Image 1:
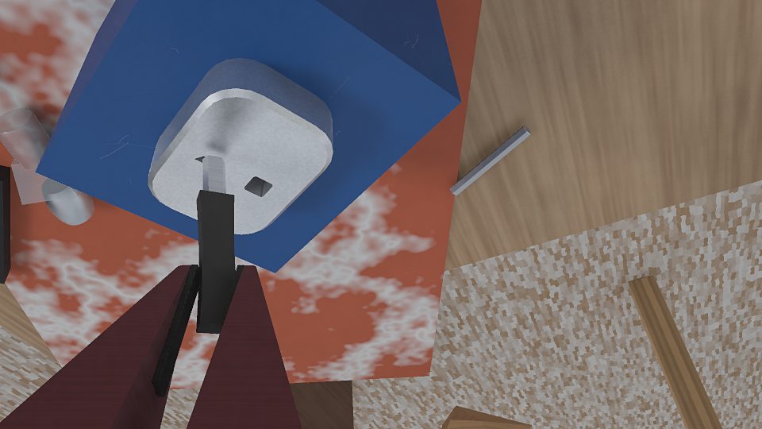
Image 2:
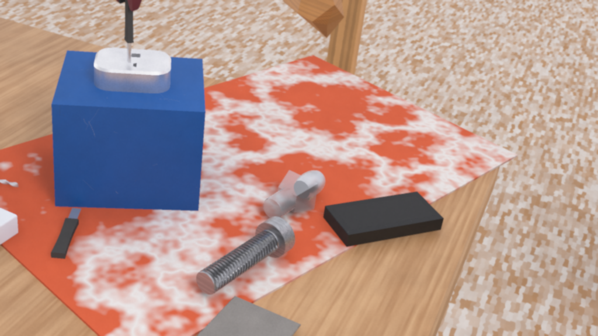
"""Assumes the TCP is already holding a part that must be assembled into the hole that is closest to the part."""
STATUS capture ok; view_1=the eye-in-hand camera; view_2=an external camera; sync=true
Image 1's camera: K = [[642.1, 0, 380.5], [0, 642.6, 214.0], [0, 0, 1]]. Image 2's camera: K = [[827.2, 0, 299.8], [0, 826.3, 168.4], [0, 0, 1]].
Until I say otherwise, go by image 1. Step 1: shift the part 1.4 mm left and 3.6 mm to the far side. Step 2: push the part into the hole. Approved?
Not yet. Swing the part's rear end 7° left, pivoting on its tip. Roll it 16° clockwise, as seen from its rear end. Then make that move, and guide it straight in.
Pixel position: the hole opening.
(208, 162)
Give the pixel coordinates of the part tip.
(214, 158)
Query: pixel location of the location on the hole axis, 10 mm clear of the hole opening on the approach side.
(203, 187)
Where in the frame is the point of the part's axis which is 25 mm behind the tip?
(216, 231)
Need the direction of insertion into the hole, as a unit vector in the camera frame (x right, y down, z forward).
[-0.07, -0.73, 0.68]
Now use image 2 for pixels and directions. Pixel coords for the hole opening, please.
(134, 64)
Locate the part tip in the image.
(128, 61)
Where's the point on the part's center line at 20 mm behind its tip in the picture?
(129, 32)
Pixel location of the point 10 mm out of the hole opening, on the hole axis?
(135, 51)
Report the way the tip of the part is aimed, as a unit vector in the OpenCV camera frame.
[-0.09, 0.91, 0.40]
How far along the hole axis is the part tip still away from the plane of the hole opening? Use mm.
2.0 mm
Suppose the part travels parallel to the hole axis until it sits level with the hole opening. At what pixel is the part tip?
(128, 64)
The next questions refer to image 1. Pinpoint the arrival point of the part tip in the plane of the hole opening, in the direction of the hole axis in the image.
(215, 153)
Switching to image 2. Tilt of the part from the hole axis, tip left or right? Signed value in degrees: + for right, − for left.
1
